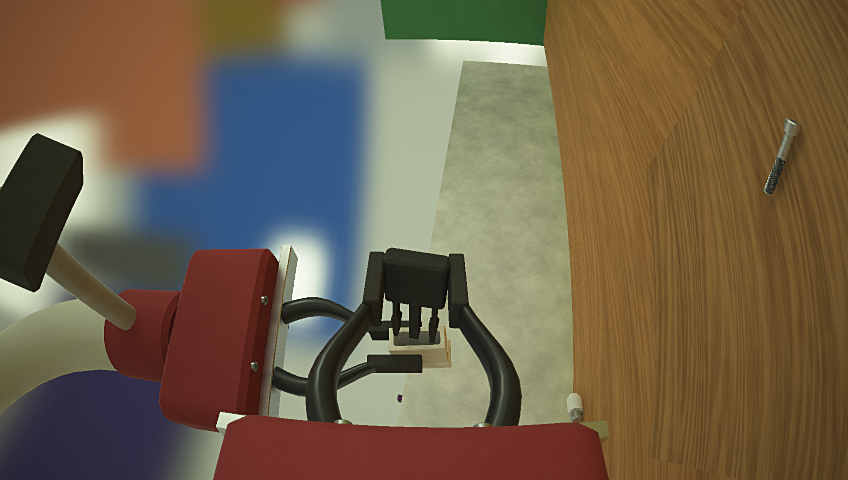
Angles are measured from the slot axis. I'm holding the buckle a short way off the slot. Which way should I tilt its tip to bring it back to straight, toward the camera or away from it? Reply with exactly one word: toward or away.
away
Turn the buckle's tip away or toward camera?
away
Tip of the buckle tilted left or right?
Left
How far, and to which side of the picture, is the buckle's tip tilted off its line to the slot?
12.9° to the left
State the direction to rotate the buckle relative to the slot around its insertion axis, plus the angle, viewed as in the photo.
counterclockwise, 10.6°
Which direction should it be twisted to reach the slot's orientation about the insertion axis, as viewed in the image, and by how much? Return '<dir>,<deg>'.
counterclockwise,10.6
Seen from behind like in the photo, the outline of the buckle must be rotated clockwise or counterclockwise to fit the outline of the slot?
counterclockwise
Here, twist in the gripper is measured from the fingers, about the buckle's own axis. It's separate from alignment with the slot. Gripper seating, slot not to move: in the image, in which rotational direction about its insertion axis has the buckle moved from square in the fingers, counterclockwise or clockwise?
Clockwise
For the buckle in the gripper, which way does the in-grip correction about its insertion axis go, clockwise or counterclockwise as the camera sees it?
counterclockwise
